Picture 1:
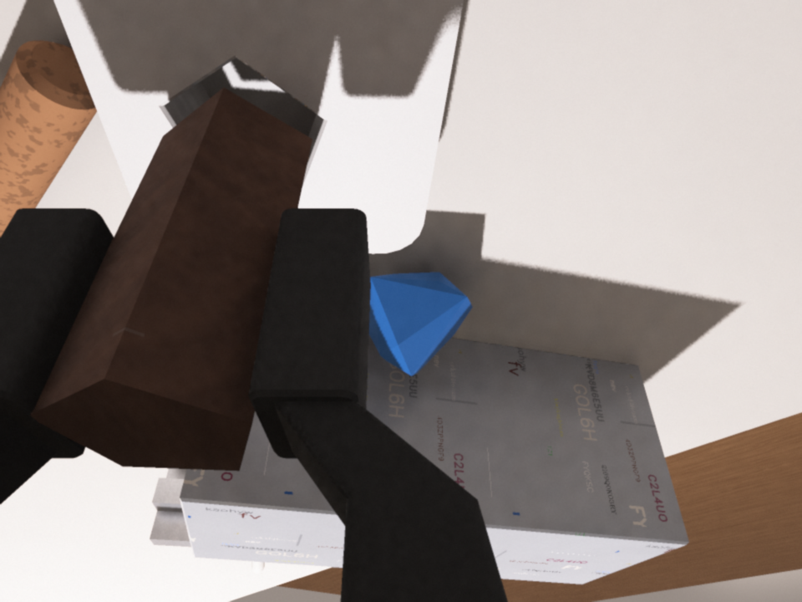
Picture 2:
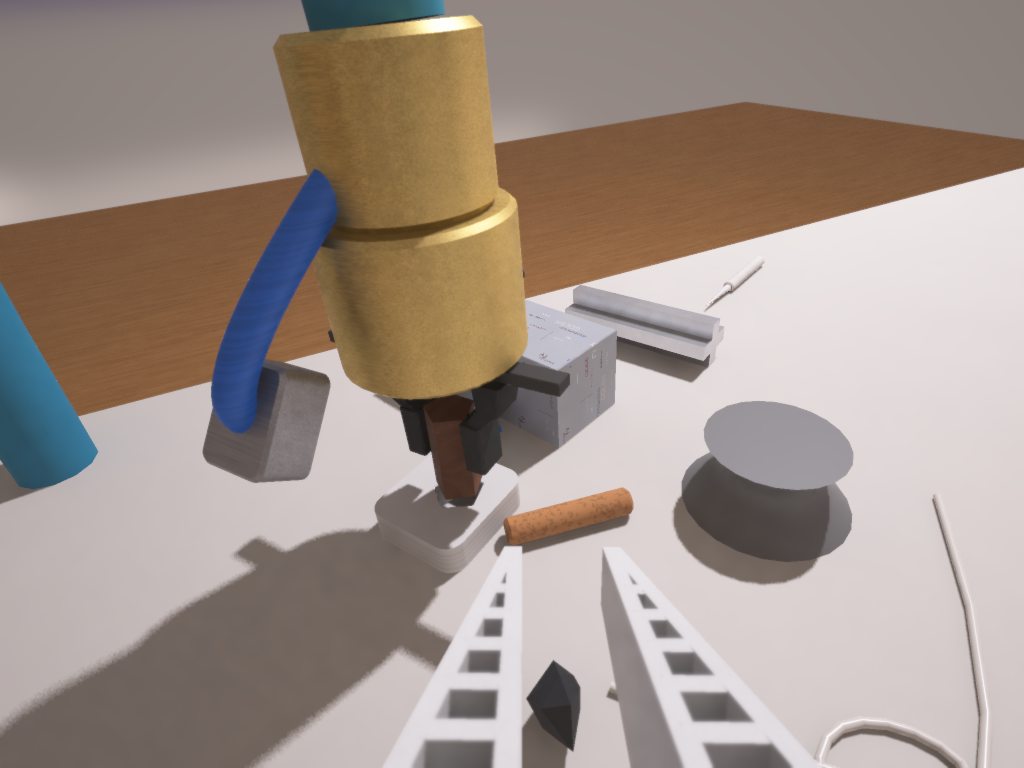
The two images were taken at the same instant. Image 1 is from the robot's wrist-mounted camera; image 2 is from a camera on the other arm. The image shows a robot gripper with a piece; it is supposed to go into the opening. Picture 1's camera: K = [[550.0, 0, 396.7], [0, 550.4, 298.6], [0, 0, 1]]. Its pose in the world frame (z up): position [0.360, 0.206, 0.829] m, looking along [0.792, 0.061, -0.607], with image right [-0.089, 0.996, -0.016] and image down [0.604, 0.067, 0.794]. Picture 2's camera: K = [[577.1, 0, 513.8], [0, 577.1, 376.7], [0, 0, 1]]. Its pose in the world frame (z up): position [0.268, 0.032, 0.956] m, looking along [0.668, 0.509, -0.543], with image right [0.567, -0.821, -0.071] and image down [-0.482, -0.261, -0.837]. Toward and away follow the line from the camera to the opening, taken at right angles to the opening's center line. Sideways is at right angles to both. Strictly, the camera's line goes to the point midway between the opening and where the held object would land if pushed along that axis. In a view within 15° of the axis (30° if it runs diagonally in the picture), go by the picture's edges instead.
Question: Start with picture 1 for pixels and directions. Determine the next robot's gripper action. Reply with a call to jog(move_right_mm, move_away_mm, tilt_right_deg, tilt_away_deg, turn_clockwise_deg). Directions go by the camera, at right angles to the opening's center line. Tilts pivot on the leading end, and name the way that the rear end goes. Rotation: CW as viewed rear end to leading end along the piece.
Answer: jog(-0.3, -1.5, 1, 0, 5)
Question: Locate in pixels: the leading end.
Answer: (242, 157)
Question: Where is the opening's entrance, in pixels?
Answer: (247, 136)
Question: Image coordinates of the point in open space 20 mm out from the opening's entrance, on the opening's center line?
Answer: (221, 224)
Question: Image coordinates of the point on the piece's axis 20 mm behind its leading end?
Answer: (212, 249)
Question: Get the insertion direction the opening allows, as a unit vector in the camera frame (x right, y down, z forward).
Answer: [0.02, -0.79, 0.61]
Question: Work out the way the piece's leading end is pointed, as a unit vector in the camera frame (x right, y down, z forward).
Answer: [0.04, -0.79, 0.61]
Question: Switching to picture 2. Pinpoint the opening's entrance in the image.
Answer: (458, 490)
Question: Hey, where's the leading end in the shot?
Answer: (459, 483)
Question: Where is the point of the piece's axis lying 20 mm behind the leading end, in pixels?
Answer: (455, 453)
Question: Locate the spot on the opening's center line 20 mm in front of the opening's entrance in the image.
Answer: (453, 460)
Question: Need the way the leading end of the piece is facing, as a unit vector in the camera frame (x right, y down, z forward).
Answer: [0.06, 0.83, 0.55]
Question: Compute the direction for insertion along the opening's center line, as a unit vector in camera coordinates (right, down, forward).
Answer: [0.07, 0.84, 0.54]
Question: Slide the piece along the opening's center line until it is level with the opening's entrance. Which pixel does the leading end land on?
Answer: (460, 488)
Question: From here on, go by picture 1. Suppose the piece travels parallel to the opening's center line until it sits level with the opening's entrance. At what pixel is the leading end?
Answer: (247, 143)
